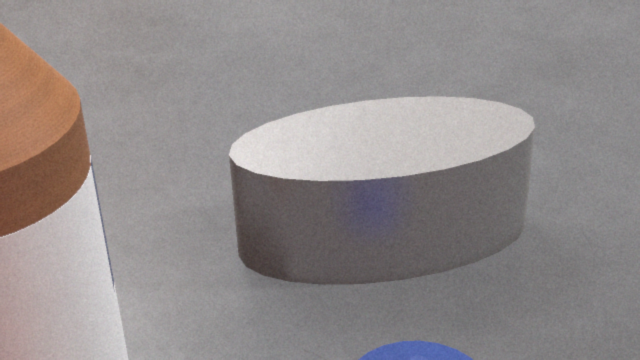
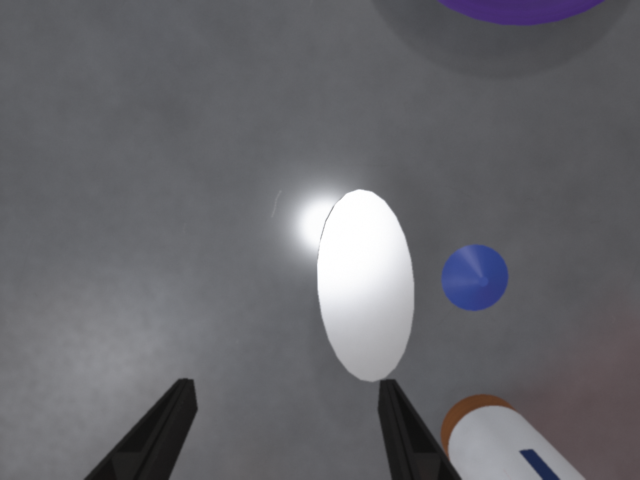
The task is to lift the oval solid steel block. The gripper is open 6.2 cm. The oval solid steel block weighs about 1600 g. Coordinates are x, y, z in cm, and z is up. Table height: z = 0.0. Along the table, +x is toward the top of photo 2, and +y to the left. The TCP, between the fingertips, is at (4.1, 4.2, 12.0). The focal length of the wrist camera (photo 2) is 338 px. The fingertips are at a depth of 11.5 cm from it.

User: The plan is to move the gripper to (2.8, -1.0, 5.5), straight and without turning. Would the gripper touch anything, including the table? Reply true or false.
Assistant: false

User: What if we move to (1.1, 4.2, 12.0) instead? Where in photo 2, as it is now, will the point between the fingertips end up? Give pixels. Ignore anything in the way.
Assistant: (288, 477)

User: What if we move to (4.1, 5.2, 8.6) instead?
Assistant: (272, 353)

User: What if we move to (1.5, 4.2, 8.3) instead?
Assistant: (295, 404)

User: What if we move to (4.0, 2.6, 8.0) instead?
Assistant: (329, 348)
